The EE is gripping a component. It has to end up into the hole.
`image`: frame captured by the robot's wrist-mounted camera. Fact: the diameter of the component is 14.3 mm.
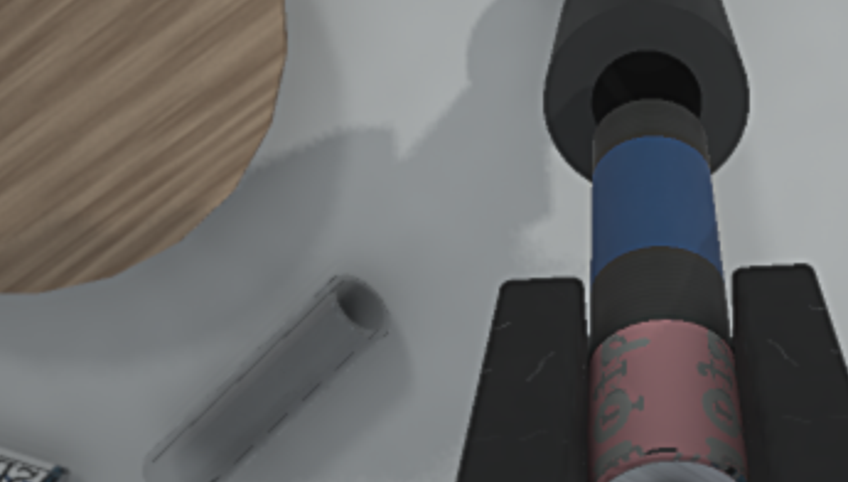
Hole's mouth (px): (646, 102)
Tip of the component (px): (649, 143)
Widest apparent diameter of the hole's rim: 111 px
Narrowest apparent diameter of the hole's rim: 103 px
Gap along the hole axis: 10.1 mm
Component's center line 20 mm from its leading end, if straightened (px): (653, 214)
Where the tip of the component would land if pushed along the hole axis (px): (648, 114)
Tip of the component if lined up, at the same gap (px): (648, 131)

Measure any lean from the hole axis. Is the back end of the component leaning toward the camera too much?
No

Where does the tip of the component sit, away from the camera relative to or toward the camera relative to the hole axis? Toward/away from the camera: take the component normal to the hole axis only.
Away

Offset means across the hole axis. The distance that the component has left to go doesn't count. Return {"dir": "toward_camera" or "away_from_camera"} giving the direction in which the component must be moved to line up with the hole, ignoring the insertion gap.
{"dir": "toward_camera"}

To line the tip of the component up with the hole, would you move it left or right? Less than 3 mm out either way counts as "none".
none
